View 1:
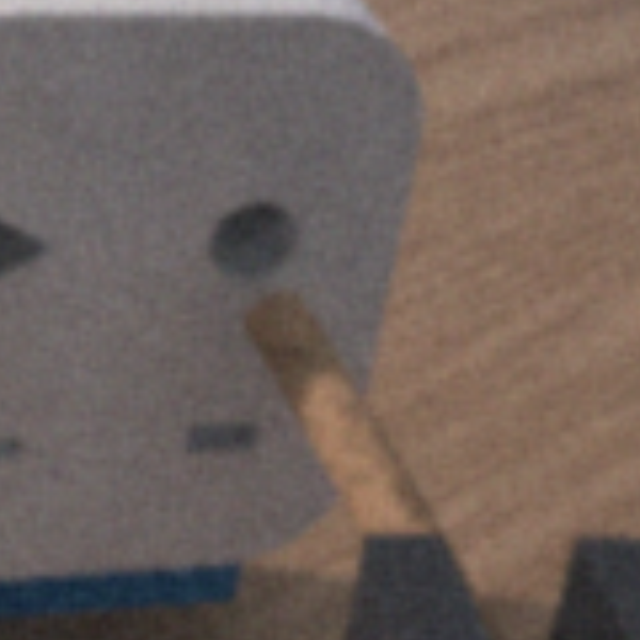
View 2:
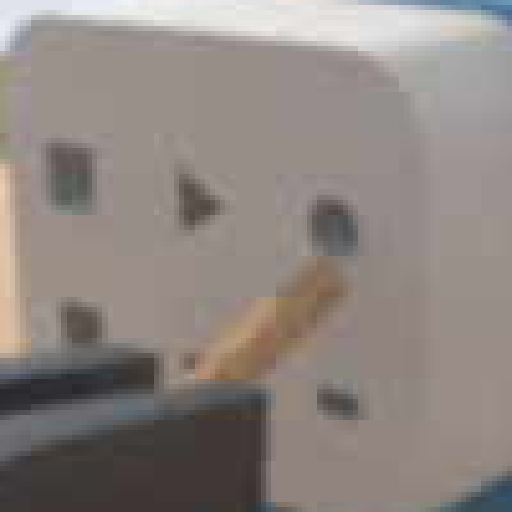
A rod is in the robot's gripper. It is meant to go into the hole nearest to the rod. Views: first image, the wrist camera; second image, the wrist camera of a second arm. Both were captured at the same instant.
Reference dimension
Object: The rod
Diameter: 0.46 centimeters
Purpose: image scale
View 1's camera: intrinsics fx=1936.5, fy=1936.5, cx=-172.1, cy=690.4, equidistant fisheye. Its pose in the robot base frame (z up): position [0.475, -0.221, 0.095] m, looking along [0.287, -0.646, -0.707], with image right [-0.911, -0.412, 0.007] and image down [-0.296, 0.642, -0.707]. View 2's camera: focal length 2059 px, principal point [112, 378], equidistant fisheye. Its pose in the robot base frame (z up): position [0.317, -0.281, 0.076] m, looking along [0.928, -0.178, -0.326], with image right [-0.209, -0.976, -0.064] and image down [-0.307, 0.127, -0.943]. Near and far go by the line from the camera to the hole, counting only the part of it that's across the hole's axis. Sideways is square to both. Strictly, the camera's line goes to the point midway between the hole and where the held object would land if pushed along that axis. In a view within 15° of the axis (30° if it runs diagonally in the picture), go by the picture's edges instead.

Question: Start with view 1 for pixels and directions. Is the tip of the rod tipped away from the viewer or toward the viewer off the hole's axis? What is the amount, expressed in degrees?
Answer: 17° toward

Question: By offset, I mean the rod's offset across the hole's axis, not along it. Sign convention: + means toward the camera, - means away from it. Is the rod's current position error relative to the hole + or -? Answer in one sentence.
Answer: The error is -.

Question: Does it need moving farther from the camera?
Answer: No.

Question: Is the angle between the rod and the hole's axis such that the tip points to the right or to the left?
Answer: Left
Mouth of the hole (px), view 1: [254, 242]
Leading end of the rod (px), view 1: [274, 313]
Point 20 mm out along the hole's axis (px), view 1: [345, 414]
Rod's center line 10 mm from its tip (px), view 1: [337, 420]
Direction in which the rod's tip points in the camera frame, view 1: [-0.30, -0.81, 0.50]
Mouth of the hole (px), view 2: [333, 230]
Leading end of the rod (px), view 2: [323, 281]
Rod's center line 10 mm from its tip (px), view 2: [270, 334]
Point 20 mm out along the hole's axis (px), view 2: [181, 281]
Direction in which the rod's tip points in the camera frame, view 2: [0.55, -0.50, 0.67]
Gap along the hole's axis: 3 mm
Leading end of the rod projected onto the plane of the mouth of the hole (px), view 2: [344, 274]
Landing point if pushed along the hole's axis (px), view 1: [262, 290]
